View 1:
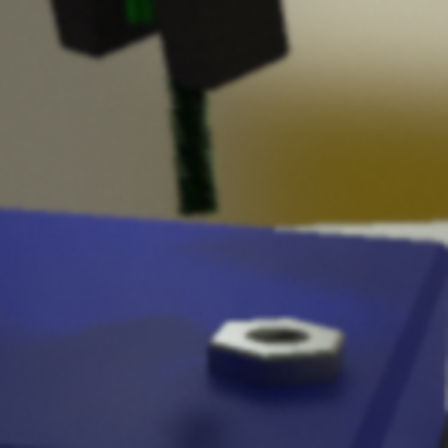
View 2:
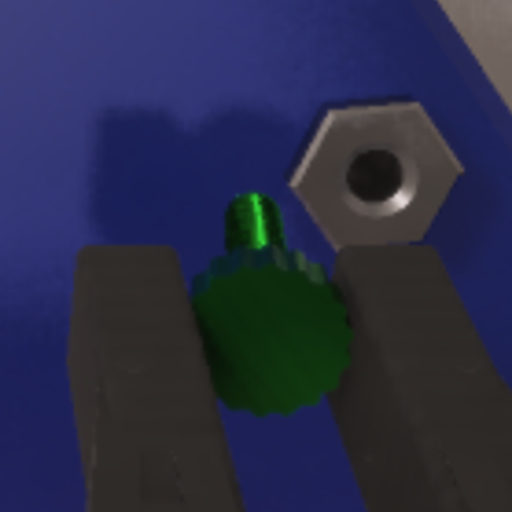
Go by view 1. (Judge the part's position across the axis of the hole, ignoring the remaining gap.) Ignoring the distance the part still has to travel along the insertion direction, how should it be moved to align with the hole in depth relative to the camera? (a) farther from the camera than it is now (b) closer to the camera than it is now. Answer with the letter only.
b
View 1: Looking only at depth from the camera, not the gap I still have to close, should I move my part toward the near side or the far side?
Toward the near side.
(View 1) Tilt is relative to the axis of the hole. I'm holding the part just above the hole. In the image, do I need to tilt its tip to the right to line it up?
No
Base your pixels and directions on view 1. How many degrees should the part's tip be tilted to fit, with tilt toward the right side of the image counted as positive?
-6.5°
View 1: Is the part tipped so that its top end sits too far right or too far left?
left
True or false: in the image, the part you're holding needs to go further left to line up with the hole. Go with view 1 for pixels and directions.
False
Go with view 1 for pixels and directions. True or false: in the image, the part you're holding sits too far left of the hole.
True
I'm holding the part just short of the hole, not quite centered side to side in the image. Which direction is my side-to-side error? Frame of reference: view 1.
Leftward.
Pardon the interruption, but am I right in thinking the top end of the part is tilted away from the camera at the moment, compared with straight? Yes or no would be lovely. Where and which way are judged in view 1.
Yes
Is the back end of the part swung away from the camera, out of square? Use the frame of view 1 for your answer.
Yes
